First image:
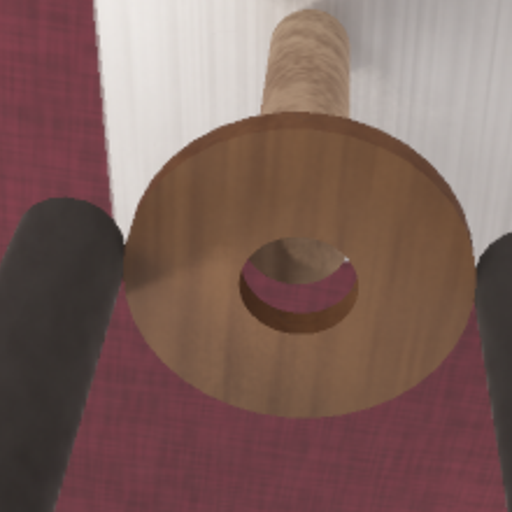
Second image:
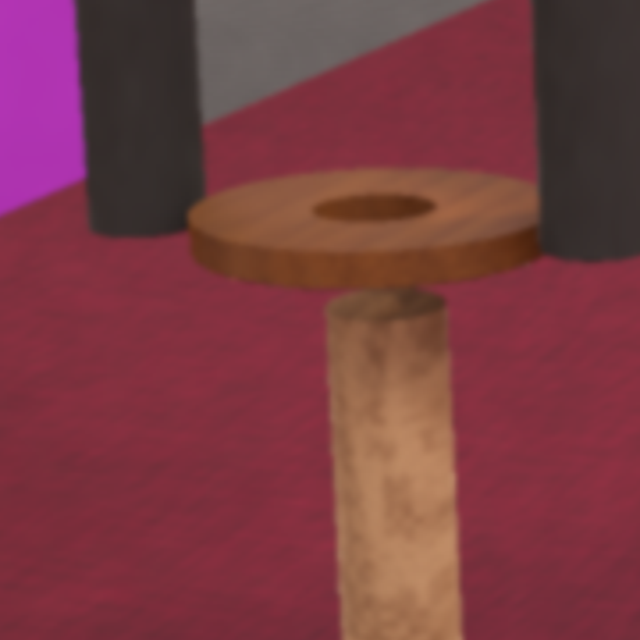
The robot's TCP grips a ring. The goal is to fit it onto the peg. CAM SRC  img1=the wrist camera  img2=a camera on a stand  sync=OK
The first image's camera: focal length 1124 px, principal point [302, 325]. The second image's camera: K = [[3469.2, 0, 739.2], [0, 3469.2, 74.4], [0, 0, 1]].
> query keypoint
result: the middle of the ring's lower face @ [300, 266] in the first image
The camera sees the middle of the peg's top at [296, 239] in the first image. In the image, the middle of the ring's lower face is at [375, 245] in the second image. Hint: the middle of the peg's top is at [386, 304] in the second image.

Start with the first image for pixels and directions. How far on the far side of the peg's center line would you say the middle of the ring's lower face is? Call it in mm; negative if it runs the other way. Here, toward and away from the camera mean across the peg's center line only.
-0.6
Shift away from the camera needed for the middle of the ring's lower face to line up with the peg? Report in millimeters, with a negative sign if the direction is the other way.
+0.6
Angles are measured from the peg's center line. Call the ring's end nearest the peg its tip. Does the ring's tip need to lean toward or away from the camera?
It needs to lean away from the camera.
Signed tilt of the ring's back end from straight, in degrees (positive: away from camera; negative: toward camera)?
+2°
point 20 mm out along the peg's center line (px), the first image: [289, 340]
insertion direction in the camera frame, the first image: [0.03, -0.59, 0.81]
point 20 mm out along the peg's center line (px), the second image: [377, 120]
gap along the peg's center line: 6.6 mm
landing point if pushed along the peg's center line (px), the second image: [378, 305]
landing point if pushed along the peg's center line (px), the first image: [302, 235]
